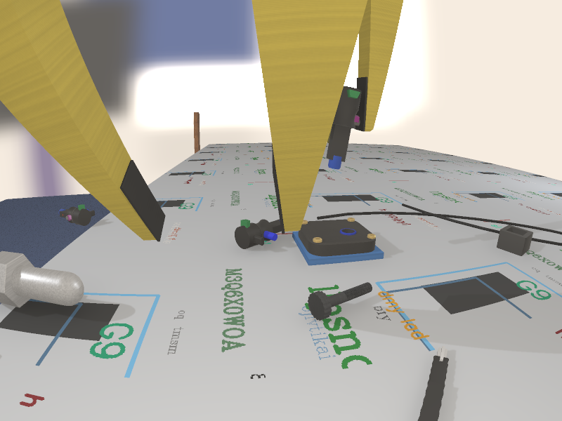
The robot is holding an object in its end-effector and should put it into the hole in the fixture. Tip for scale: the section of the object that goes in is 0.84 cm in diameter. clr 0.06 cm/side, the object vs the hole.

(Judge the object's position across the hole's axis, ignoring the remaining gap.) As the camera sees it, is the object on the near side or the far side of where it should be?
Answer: the near side
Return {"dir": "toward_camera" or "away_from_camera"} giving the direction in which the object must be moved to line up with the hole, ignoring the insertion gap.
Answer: {"dir": "away_from_camera"}
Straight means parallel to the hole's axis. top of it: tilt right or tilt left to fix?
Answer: left
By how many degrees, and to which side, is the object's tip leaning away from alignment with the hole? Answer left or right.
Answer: 8.9 degrees, left
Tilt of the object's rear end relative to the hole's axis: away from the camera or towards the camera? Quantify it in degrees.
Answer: 2.9 degrees away
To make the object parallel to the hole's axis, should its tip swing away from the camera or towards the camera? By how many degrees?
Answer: 2.9 degrees away
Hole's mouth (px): (348, 230)
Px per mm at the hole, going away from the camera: 0.4
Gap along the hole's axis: 4.96 cm
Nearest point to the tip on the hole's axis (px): (351, 165)
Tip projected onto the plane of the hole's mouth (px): (330, 239)
